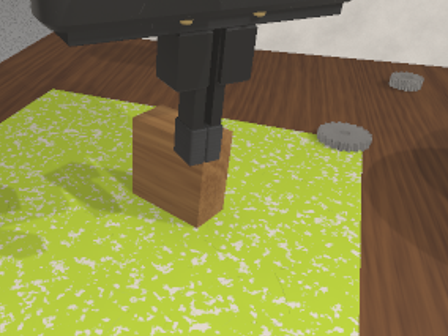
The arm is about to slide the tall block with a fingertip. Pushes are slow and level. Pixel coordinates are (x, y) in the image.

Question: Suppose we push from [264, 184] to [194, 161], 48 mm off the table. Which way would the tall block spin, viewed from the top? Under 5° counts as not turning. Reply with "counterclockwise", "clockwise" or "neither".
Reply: clockwise

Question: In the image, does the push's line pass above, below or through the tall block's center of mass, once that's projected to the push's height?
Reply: Below it

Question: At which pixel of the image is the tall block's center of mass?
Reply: [178, 164]

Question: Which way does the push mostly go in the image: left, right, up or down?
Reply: left
